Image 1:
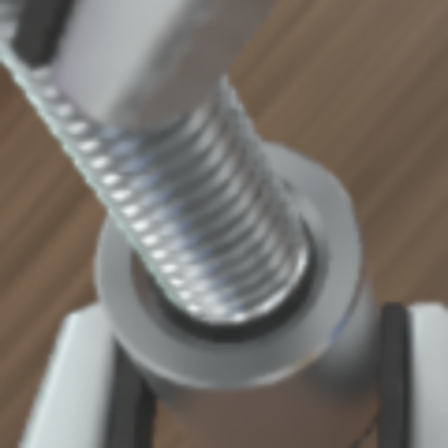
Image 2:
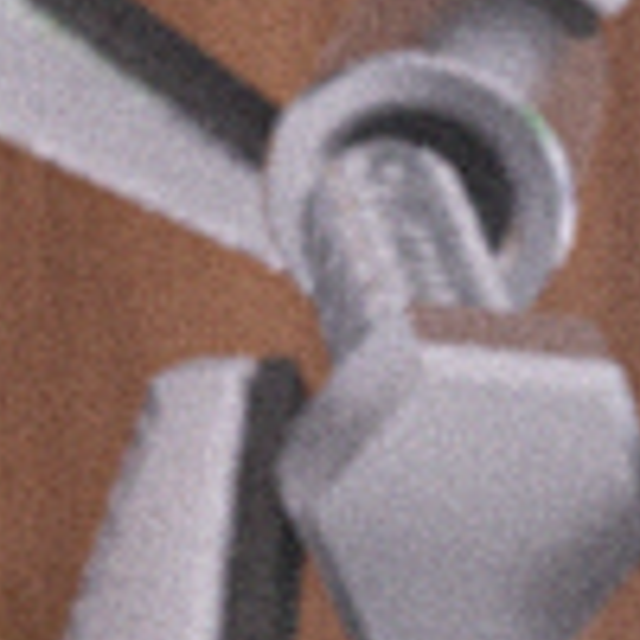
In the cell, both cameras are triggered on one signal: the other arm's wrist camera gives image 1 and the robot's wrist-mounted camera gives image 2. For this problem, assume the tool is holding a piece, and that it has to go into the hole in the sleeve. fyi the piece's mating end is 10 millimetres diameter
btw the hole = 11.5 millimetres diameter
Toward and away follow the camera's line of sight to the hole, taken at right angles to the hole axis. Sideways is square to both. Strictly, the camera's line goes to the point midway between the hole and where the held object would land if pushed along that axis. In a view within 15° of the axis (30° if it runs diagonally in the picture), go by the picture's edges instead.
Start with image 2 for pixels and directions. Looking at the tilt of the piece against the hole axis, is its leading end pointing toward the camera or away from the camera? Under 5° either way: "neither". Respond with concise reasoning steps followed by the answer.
Leading end at [382, 218]
30 mm back along its center line: [453, 421]
If it were straight, that would be at [286, 436]
The difference has a component of 67.7 px toward the camera
At about 18.69 px/mm, that's 67.7 / 18.69 = 3.6 mm
Its rear end leans asin(3.6 / 30) = 7° that way, so its leading end points away from the camera
Answer: away

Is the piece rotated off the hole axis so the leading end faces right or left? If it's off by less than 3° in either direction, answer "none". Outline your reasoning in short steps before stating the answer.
Leading end at [382, 218]
30 mm back along its center line: [453, 421]
If it were straight, that would be at [286, 436]
The difference has a component of 147.9 px right
At about 21.01 px/mm, that's 147.9 / 21.01 = 7.0 mm
Its rear end leans asin(7.0 / 30) = 13° that way, so its leading end points left
Answer: left

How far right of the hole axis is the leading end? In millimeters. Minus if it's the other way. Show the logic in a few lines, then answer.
Leading end at [382, 218], hole at [416, 205]
Gap along the axis ≈ 2.5 mm
Pushed straight in, it lands at [389, 203]
Its miss has a component of 25.4 px left
Scale that way ≈ 17.19 px/mm
Offset = 25.4 / 17.19 = 1.5 mm
Answer: -1.5

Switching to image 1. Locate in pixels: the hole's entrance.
[230, 258]

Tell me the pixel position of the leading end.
[238, 261]

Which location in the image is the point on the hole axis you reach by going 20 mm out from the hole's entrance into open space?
[176, 127]

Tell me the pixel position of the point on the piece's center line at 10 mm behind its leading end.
[185, 175]

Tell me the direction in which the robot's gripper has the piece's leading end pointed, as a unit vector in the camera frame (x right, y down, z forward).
[0.19, 0.49, 0.85]

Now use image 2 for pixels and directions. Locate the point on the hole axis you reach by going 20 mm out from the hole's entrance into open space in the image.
[361, 337]

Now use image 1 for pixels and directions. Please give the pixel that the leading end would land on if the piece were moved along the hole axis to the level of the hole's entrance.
[243, 275]

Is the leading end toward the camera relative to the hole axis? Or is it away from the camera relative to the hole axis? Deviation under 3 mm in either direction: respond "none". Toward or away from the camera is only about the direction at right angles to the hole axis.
none
